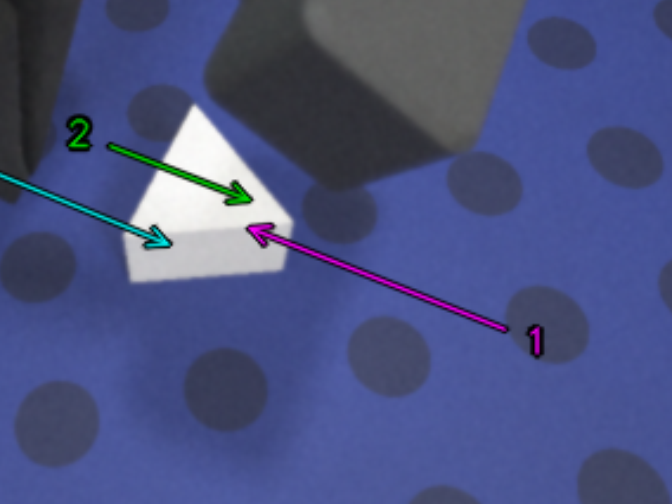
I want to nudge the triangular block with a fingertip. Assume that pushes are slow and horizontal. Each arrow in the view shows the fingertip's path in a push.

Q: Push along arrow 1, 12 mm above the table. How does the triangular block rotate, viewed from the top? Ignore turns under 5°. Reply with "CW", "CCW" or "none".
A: none
